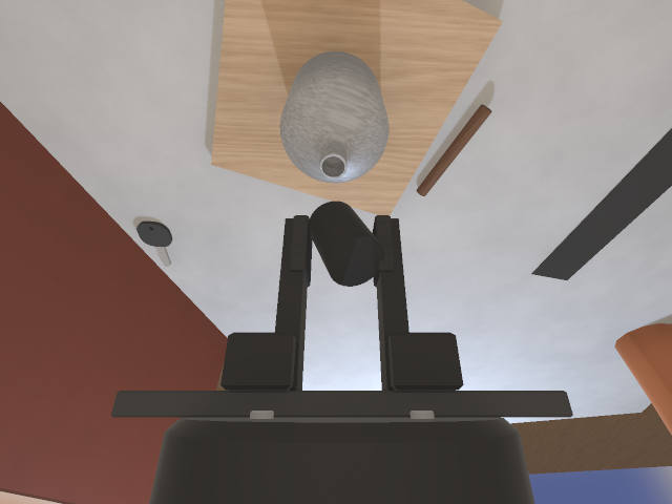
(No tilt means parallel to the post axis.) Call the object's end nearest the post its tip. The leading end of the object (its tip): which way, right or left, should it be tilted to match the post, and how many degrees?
Right, 18.4°
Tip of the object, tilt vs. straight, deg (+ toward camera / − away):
-10.0°
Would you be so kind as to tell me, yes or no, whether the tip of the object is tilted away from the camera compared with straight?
Yes
